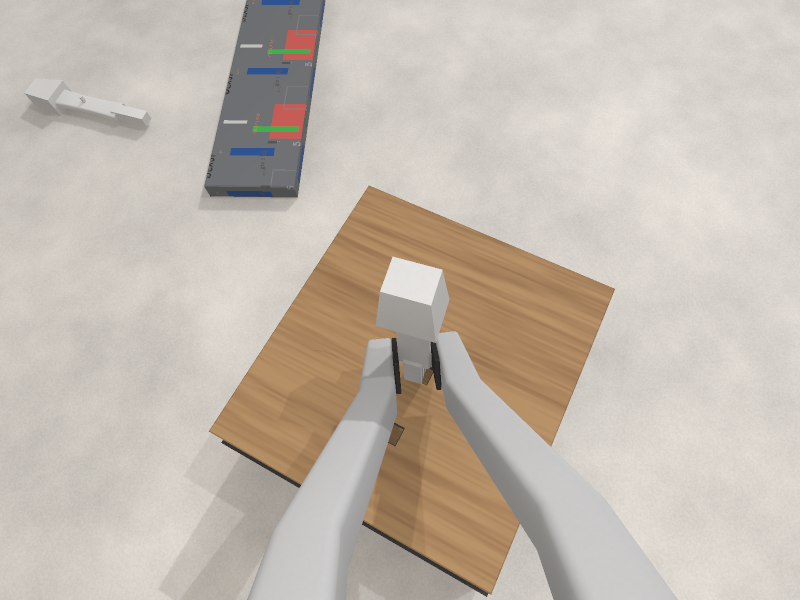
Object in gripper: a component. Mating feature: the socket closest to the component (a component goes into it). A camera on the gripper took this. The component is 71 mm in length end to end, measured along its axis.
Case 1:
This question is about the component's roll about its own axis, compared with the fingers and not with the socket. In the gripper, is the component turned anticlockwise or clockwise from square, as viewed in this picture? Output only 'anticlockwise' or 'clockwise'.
clockwise

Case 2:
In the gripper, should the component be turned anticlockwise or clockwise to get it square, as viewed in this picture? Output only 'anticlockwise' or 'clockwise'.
anticlockwise

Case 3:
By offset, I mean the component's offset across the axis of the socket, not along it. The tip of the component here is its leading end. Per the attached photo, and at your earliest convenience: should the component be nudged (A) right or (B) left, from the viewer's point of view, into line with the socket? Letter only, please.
A

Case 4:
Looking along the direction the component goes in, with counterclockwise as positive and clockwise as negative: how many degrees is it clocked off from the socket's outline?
10°
